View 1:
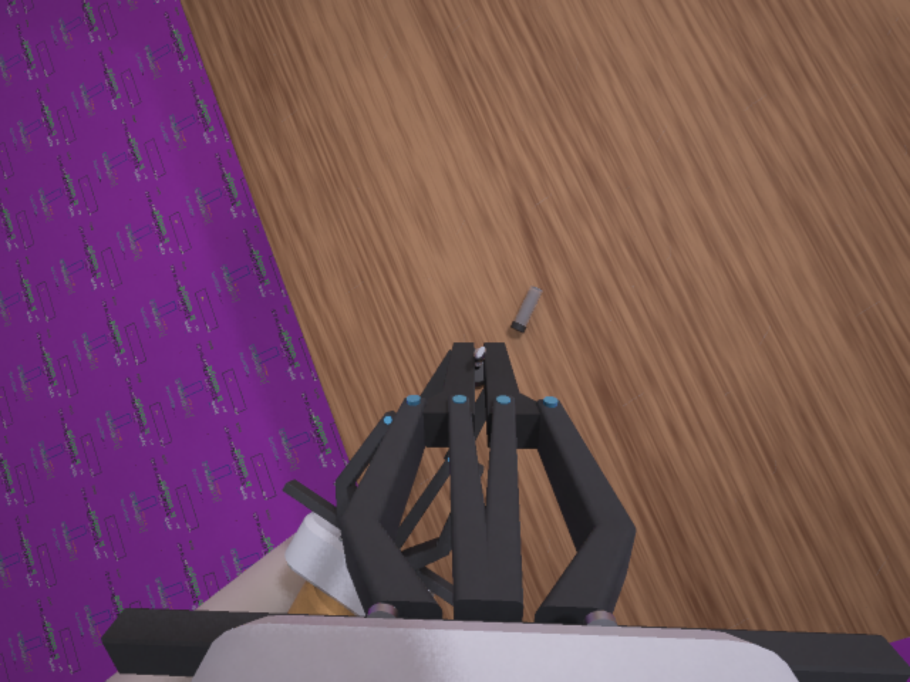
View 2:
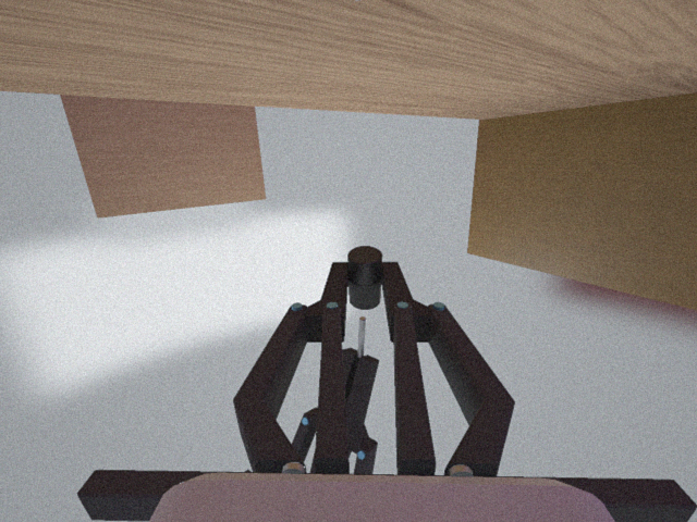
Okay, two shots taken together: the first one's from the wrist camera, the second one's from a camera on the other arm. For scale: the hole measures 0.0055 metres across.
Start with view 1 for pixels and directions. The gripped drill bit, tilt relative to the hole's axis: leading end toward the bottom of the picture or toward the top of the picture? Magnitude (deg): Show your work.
Leading end at (477, 362)
50 mm back along its center line: (479, 355)
If it were straight, that would be at (482, 337)
The difference has a component of 17.9 px toward the bottom of the picture
At about 2.35 px/mm, that's 17.9 / 2.35 = 7.6 mm
Its rear end leans asin(7.6 / 50) = 9° that way, so its leading end points toward the top of the picture
Answer: Up, 9 deg
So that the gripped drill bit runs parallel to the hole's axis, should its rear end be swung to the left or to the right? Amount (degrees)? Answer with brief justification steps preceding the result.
Leading end at (477, 362)
50 mm back along its center line: (479, 355)
If it were straight, that would be at (482, 337)
The difference has a component of 2.9 px to the left
At about 2.43 px/mm, that's 2.9 / 2.43 = 1.2 mm
Its rear end leans asin(1.2 / 50) = 1° that way, so its leading end points to the right
Answer: Right, 1 deg
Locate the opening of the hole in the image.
(475, 365)
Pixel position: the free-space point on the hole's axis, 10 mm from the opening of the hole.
(476, 361)
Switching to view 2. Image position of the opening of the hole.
(364, 299)
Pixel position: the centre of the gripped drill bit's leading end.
(362, 318)
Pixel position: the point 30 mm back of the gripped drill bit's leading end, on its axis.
(360, 354)
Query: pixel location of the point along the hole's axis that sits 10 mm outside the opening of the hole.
(364, 312)
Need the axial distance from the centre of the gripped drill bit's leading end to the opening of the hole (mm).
14.5 mm
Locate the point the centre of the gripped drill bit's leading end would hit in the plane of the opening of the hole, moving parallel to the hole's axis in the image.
(362, 300)
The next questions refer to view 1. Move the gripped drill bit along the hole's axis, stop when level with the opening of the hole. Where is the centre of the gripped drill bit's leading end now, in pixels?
(476, 367)
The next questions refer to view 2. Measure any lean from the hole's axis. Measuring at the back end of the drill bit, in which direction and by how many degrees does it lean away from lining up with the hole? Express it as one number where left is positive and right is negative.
+3°
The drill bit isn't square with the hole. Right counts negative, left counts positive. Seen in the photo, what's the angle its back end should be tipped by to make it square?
-3°
